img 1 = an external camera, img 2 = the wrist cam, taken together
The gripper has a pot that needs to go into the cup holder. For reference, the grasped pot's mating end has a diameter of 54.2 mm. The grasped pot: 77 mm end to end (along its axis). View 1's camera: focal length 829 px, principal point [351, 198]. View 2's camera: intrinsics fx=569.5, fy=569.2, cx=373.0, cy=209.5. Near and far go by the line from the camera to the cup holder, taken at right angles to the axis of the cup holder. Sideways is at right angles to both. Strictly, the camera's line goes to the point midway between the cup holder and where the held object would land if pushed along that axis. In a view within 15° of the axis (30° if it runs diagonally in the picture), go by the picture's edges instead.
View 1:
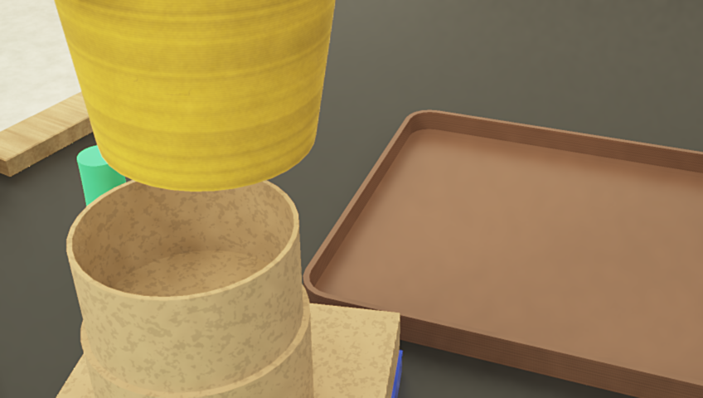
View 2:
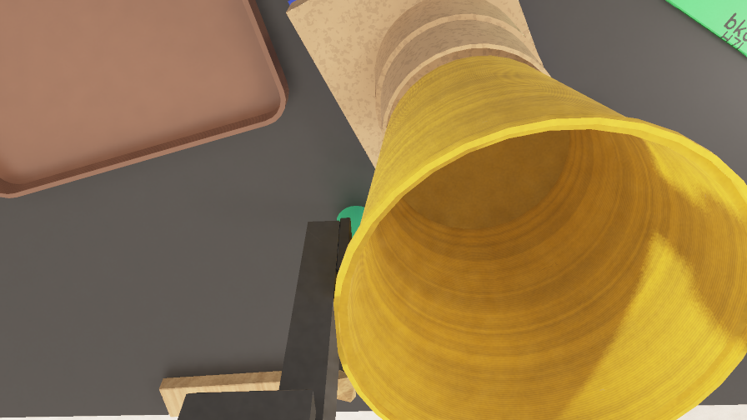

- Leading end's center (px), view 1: [208, 131]
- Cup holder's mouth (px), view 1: [184, 226]
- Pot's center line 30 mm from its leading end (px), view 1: [200, 18]
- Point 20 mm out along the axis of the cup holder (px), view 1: [175, 163]
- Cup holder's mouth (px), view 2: [472, 135]
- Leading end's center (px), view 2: [477, 149]
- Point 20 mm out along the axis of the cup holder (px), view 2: [482, 161]
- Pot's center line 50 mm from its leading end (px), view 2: [514, 240]
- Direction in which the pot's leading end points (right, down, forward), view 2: [0.00, -0.48, 0.88]
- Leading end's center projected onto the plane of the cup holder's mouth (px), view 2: [462, 109]
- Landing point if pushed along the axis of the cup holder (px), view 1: [220, 230]
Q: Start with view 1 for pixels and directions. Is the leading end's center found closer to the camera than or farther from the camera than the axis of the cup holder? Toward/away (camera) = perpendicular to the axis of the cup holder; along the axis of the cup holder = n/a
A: Closer
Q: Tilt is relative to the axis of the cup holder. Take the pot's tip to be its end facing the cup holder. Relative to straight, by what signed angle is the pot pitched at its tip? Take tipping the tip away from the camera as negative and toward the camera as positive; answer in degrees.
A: -2°
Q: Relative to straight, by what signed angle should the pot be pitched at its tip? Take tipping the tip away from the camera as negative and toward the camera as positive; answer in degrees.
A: +2°
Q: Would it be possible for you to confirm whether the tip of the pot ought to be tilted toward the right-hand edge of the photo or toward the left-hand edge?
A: It ought to be tilted toward the right-hand edge.
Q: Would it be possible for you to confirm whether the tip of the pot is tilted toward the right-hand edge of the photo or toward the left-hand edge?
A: It is tilted toward the left-hand edge.
